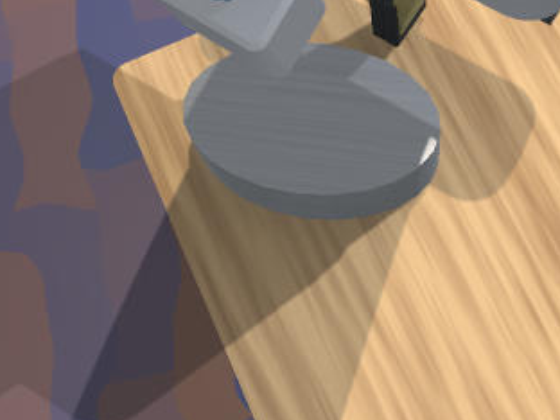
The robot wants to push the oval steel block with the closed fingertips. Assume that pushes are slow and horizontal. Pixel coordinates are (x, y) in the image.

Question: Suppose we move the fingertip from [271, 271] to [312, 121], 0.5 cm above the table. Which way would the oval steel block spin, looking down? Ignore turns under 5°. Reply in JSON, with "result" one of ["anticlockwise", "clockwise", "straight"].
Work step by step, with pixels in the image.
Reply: In the image, it goes mostly up.
The center of mass is at [315, 132]. Projected to the push's height, it's at [317, 141].
The push's line passes left of the center of mass.
Pushing up, left of the center of mass, turns it clockwise.
Answer: {"result": "clockwise"}
